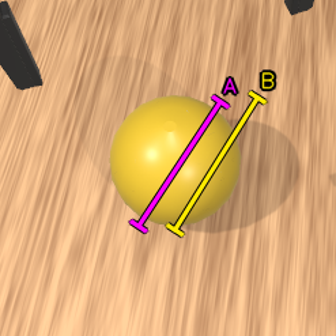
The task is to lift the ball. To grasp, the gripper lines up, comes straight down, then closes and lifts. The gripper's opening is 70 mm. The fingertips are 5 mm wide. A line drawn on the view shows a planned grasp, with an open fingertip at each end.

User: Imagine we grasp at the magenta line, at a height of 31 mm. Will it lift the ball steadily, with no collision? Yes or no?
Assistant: Yes
